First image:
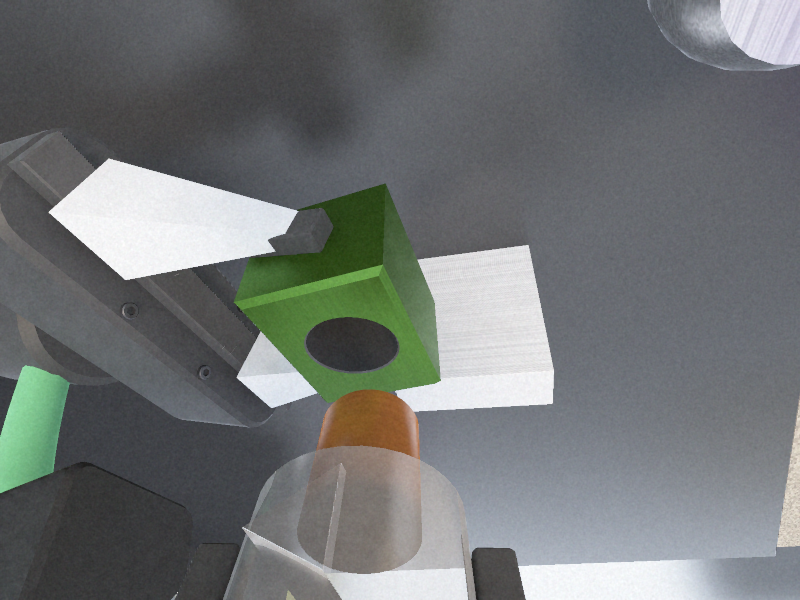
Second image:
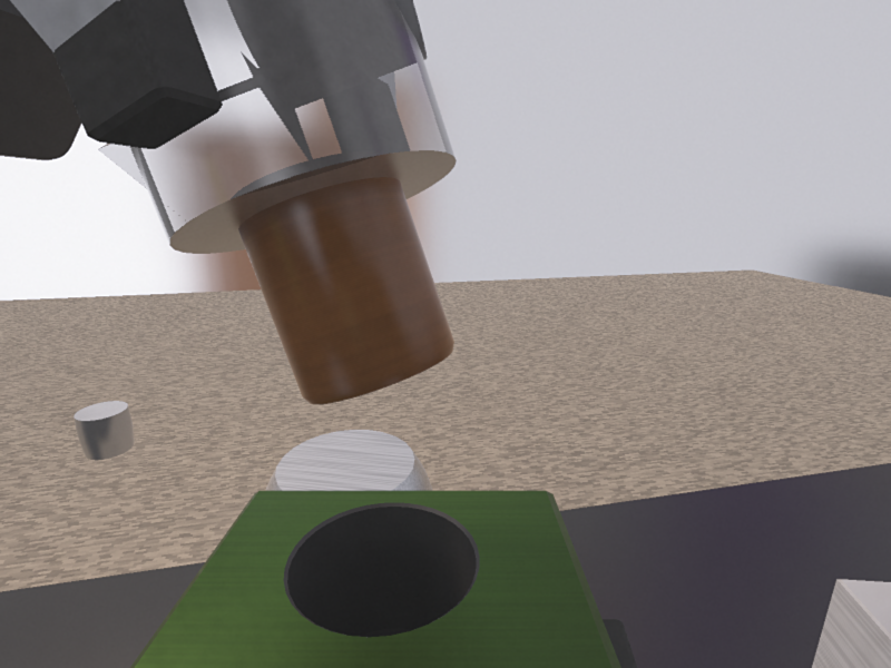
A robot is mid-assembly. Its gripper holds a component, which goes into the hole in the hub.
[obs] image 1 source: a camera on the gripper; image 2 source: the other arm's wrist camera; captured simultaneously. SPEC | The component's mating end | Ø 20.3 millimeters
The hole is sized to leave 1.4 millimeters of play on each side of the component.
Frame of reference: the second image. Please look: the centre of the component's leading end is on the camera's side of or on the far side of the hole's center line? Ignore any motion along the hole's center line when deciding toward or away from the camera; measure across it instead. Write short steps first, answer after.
The second image: tip at [382, 373], hole at [384, 556]
The first image: tip at [371, 424], hole at [352, 347]
Let g be the gap along the axis, d the offset away from the second image's camera, and s the offset to the right in the second image
s ≈ 0.5 mm
In the second image it looks 21.4 mm out along the axis: 0.79 g + 0.61 d = 21.4
In the first image it looks 16.0 mm out along the axis: 0.81 g - 0.33 d + 0.48 s = 16.0
Solving: g = 22.1 mm, d = 6.5 mm
=> far side
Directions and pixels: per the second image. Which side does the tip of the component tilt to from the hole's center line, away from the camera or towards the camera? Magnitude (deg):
8° towards
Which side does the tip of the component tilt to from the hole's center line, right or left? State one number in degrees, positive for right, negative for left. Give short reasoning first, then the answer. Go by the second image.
Tip at [382, 373]
30 mm back along its center line: [299, 144]
If it were straight, that would be at [374, 125]
The difference has a component of 78.2 px left
At about 8.61 px/mm, that's 78.2 / 8.61 = 9.1 mm
Its back end leans asin(9.1 / 30) = 18° that way, so its tip points right
=> 18
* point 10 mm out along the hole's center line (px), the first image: [349, 381]
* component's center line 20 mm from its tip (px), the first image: [362, 509]
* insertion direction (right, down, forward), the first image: [-0.01, -0.73, 0.68]
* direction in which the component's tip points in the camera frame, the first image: [0.01, -0.46, 0.89]
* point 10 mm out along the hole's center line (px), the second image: [381, 484]
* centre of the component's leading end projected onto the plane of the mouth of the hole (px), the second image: [386, 525]
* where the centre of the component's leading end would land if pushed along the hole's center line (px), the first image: [375, 341]
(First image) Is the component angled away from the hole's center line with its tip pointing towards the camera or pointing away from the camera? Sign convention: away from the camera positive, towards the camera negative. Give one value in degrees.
19
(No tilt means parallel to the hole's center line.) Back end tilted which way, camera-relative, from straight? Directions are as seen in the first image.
Toward the camera.
